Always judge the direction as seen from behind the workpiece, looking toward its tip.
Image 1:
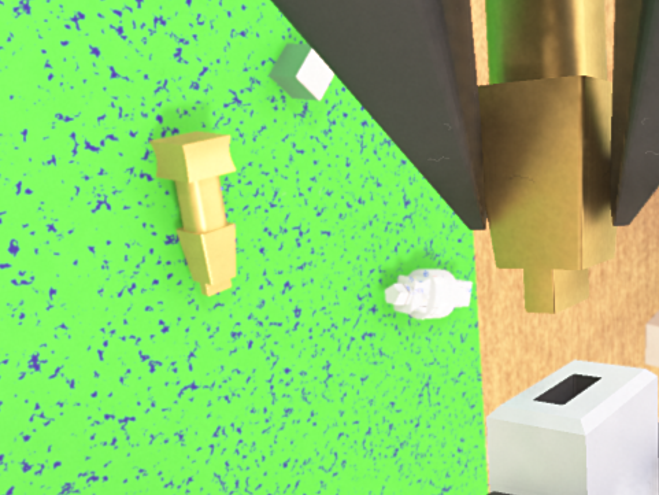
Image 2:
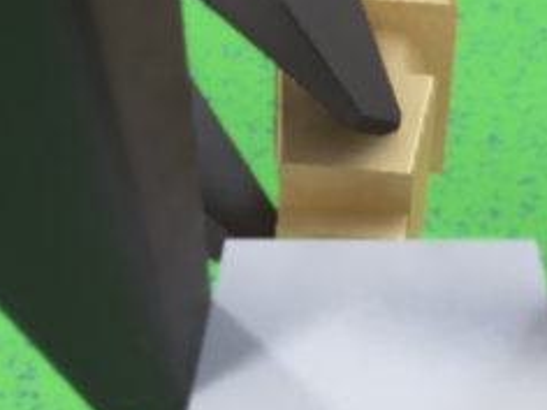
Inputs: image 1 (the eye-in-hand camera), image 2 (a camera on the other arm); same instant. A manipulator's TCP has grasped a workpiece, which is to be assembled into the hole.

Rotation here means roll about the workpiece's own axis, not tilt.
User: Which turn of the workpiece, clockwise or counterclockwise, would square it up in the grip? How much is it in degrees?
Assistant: counterclockwise, 25°
